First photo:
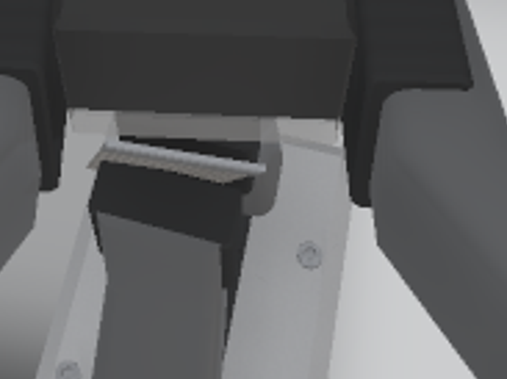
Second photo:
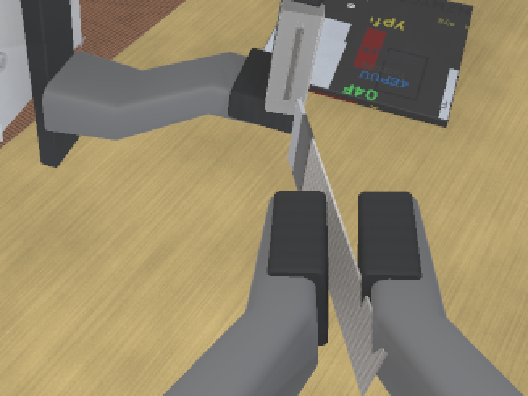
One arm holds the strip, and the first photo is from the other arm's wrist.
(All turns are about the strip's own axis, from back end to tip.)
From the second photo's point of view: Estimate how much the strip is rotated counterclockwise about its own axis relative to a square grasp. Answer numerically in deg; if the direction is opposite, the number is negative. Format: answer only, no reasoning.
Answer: -10

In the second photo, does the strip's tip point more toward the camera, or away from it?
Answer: Away

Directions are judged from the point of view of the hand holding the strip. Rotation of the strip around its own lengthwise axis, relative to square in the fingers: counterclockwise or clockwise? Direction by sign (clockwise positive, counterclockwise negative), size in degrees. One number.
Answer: 10
